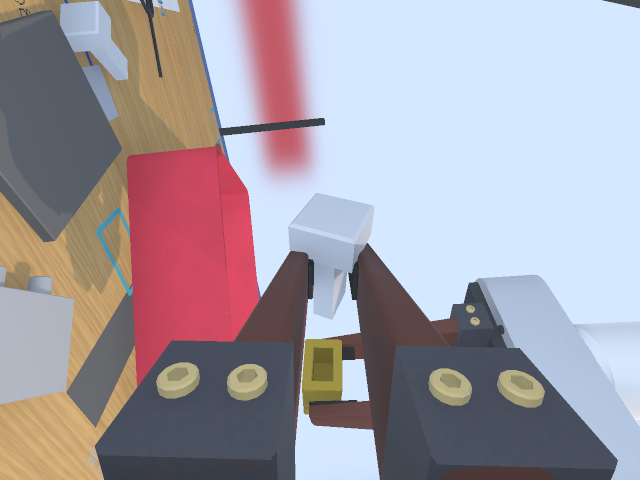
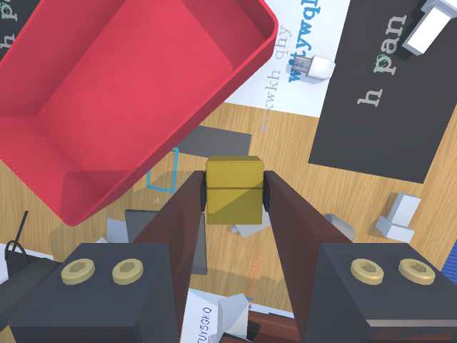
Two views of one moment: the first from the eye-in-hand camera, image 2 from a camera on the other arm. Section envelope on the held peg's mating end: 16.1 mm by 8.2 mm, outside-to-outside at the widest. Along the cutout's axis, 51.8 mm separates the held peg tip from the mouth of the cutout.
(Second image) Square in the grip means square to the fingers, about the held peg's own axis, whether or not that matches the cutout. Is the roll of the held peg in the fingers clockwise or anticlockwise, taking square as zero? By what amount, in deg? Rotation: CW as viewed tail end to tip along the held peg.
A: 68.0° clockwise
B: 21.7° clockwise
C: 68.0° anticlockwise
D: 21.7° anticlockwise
B

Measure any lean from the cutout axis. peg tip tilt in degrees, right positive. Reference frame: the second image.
2.5

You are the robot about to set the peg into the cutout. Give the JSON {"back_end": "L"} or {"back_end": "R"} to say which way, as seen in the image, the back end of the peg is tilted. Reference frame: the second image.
{"back_end": "L"}

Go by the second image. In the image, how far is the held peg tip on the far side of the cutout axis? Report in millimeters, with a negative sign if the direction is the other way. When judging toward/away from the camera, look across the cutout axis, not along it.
-2.5

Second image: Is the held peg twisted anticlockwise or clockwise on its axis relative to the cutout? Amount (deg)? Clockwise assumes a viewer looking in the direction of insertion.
21.0° clockwise
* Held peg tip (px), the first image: (329, 302)
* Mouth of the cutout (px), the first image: (322, 363)
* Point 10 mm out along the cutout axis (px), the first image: (323, 353)
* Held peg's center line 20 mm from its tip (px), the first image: (331, 268)
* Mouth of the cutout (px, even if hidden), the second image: (234, 216)
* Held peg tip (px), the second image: (233, 300)
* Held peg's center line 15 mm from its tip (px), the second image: (232, 322)
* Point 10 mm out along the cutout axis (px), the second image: (233, 233)
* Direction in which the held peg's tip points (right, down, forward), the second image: [0.04, -0.98, -0.20]
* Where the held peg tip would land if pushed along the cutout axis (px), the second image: (233, 218)
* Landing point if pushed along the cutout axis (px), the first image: (327, 363)

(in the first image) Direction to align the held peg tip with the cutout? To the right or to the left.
Left

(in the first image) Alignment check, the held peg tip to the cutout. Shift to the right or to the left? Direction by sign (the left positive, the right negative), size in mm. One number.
2.5
